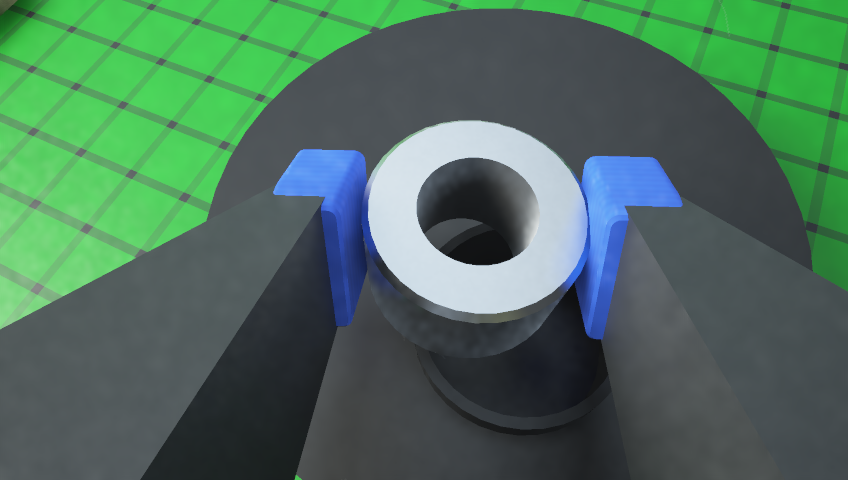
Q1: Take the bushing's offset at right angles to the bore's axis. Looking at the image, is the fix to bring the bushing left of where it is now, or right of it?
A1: The fix is to bring it right.
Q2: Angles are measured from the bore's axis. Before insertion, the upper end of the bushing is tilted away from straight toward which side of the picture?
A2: Right
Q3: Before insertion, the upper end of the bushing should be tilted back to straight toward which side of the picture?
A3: Left
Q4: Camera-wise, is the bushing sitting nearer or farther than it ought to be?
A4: farther
